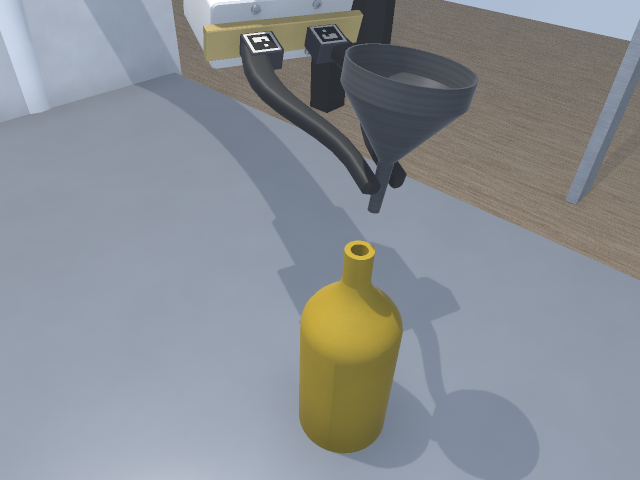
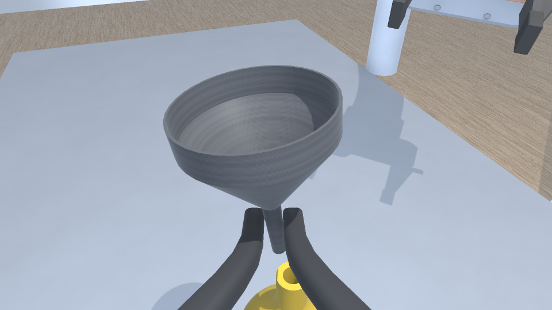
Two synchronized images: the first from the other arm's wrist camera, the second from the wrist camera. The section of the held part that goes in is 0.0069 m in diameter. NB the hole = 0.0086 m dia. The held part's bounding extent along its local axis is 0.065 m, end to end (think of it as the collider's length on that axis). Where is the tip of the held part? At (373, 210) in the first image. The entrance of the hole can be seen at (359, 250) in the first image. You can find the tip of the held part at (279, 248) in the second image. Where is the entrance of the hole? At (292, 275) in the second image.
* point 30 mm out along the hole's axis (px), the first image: (365, 196)
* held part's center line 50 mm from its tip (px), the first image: (401, 103)
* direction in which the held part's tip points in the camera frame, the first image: [-0.15, 0.80, 0.59]
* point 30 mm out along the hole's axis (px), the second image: (295, 228)
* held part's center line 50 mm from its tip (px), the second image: (260, 144)
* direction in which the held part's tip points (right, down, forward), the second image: [0.12, 0.79, 0.59]
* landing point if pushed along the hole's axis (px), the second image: (278, 278)
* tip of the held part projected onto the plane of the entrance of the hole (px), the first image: (369, 245)

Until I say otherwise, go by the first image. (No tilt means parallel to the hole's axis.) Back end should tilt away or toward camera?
toward

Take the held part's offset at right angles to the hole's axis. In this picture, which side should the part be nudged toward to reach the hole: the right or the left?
It should be nudged toward the left.

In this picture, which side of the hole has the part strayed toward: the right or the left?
It has strayed toward the right.

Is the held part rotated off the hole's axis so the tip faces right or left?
left

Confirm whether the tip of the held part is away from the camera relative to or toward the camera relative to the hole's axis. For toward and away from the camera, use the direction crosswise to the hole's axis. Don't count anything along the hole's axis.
away

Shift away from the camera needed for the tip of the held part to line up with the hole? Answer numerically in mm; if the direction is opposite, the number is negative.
-4.5
